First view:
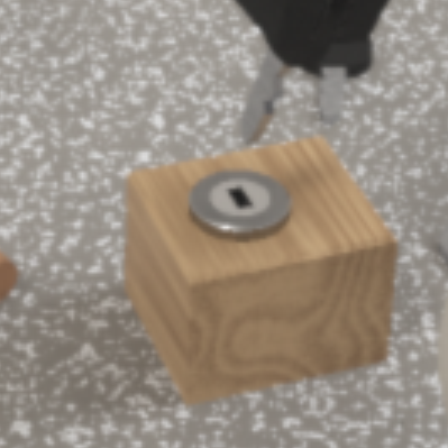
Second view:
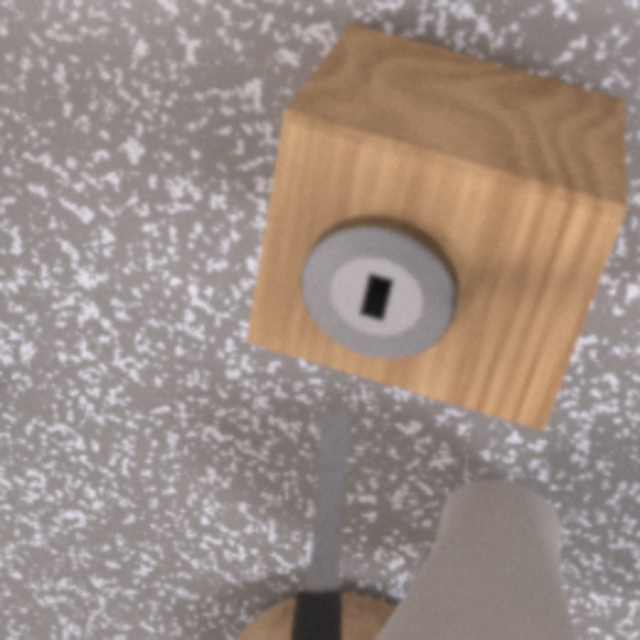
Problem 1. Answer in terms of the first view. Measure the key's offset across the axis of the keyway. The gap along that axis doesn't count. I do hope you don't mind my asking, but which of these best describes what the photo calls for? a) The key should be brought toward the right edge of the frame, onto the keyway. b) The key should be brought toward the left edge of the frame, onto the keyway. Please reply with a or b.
b
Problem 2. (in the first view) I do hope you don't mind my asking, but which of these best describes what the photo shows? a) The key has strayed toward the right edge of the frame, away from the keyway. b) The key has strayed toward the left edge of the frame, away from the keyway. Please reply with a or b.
a
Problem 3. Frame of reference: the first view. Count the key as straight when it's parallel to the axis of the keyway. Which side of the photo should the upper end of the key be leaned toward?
The left.
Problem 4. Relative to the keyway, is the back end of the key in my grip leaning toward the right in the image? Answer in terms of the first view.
Yes
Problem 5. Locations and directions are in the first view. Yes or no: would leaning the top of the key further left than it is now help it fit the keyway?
yes
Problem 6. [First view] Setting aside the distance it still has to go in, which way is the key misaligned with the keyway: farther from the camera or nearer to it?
Nearer
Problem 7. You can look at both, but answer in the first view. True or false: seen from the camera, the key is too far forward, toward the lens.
True
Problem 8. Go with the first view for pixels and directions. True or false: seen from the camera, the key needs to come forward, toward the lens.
False
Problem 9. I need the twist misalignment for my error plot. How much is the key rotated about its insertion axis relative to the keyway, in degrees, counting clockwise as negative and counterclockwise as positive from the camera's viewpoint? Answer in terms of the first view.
10°
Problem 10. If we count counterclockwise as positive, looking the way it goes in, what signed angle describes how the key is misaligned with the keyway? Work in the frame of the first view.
10°
